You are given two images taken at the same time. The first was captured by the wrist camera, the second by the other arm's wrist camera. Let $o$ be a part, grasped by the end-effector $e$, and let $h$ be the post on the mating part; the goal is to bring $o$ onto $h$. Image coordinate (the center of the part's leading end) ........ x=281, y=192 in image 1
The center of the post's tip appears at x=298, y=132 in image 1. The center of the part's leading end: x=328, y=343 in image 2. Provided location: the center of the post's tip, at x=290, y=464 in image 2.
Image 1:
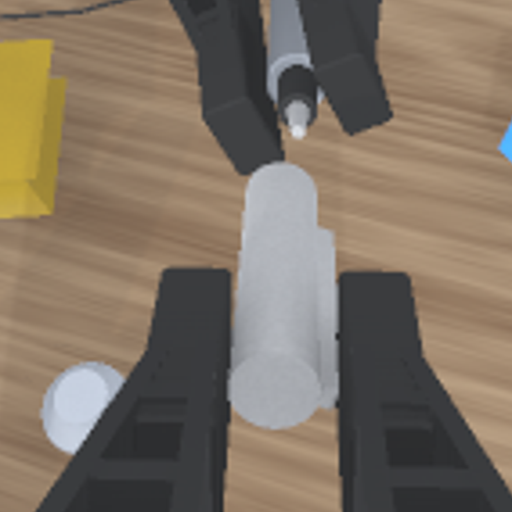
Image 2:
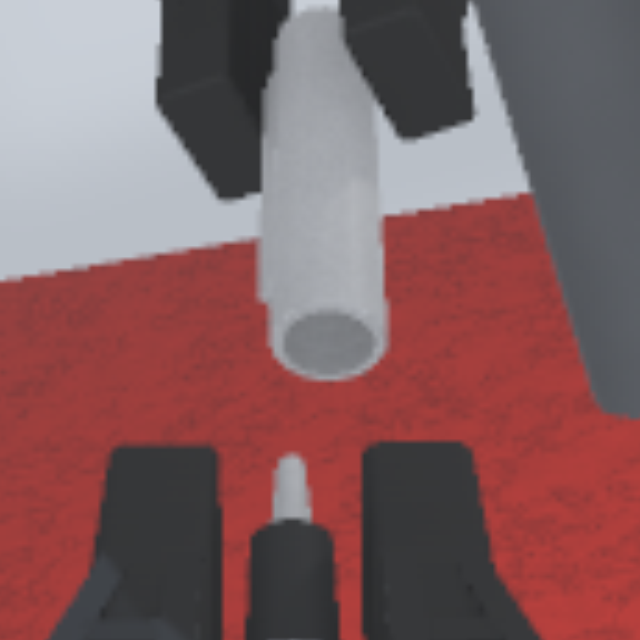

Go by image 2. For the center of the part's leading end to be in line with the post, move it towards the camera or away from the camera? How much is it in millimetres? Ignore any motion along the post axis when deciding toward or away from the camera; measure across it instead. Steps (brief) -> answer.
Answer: Image 2: leading end at x=328, y=343, post at x=290, y=464
Image 1: leading end at x=281, y=192, post at x=298, y=132
Let g be the gap along the axis, d the offset away from image 2's camera, and s the offset to the right in image 2
s ≈ 3.6 mm
In image 2 it looks 10.8 mm out along the axis: 0.8 g - 0.61 d + 0.01 s = 10.8
In image 1 it looks 9.3 mm out along the axis: 0.44 g + 0.83 d + 0.34 s = 9.3
Solving: g = 14.9 mm, d = 1.8 mm
So: 1.8 mm towards
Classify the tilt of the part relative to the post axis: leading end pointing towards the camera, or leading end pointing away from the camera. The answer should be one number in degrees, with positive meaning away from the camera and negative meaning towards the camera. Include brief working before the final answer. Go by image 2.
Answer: Leading end at x=328, y=343
30 mm back along its center line: x=325, y=130
If it were straight, that would be at x=321, y=126
The difference has a component of 4.1 px away from the camera
At about 6.98 px/mm, that's 4.1 / 6.98 = 0.6 mm
Its back end leans asin(0.6 / 30) = 1° that way, so its leading end points towards the camera
So: -1
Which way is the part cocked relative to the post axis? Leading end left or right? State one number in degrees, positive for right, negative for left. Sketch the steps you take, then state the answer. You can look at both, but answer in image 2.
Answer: Leading end at x=328, y=343
30 mm back along its center line: x=325, y=130
If it were straight, that would be at x=321, y=126
The difference has a component of 4.4 px right
At about 9.46 px/mm, that's 4.4 / 9.46 = 0.5 mm
Its back end leans asin(0.5 / 30) = 1° that way, so its leading end points left
So: -1
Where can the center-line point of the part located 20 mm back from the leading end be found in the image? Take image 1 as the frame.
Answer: x=278, y=267
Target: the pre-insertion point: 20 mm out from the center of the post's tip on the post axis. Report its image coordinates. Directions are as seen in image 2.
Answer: x=288, y=289
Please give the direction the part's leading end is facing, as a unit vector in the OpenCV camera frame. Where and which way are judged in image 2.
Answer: [-0.02, 0.59, -0.81]
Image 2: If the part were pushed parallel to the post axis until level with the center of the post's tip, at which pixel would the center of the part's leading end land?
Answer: x=333, y=476
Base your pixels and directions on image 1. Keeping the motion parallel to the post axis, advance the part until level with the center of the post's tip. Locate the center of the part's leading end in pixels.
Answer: x=282, y=148
